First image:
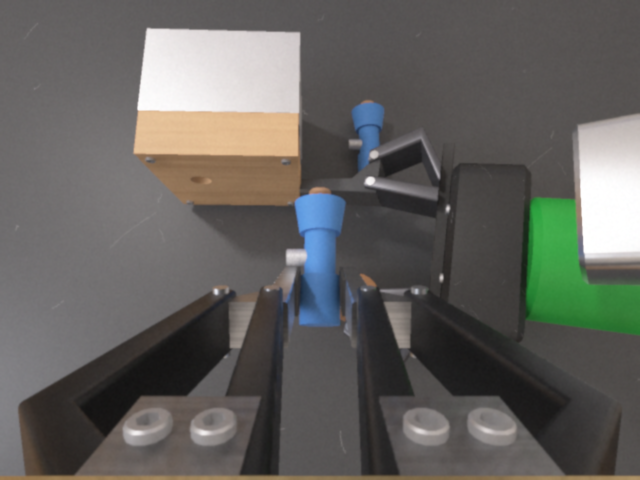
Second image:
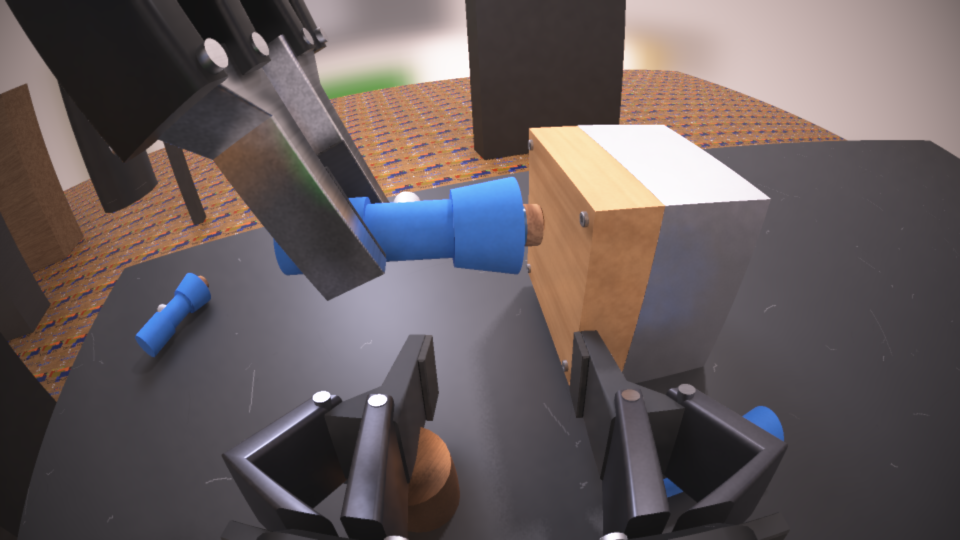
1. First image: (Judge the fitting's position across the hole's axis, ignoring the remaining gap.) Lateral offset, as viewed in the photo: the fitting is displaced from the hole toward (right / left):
Right
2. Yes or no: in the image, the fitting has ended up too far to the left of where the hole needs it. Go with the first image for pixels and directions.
No
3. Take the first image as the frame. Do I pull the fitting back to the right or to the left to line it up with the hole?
left
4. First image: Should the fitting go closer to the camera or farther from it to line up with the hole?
Farther
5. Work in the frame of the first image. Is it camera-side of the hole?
Yes.
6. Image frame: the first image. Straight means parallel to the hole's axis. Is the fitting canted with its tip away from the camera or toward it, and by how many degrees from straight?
Tip away from the camera, 4°
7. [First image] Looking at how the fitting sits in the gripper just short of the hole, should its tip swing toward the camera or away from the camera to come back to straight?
Its tip should swing 4° toward the camera.
